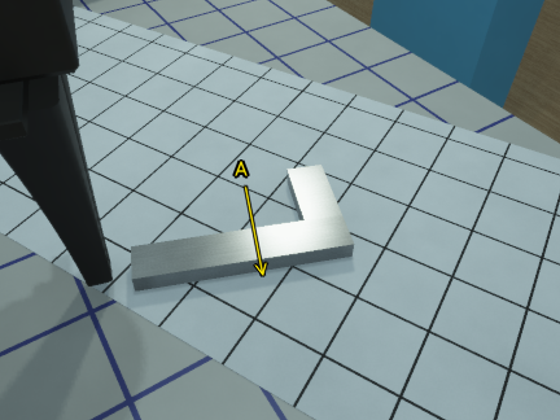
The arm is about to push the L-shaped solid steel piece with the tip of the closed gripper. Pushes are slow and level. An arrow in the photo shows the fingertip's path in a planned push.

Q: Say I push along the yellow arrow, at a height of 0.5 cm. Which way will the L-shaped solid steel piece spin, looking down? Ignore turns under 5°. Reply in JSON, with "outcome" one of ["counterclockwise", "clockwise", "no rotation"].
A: {"outcome": "counterclockwise"}
